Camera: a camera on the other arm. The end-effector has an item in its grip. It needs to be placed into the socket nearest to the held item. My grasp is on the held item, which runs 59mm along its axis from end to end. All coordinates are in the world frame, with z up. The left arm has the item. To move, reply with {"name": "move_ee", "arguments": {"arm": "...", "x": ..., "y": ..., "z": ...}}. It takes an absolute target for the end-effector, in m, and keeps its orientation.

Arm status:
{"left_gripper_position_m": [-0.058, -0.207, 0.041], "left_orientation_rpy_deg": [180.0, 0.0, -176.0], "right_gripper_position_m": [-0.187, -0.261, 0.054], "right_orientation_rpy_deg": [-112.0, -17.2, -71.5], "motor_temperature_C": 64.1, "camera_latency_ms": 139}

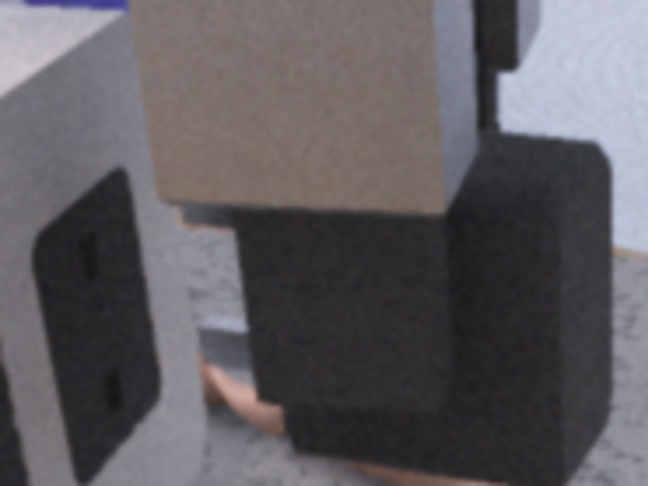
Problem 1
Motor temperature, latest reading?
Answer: 64.1 C

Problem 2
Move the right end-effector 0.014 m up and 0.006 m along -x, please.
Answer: {"name": "move_ee", "arguments": {"arm": "right", "x": -0.193, "y": -0.261, "z": 0.068}}
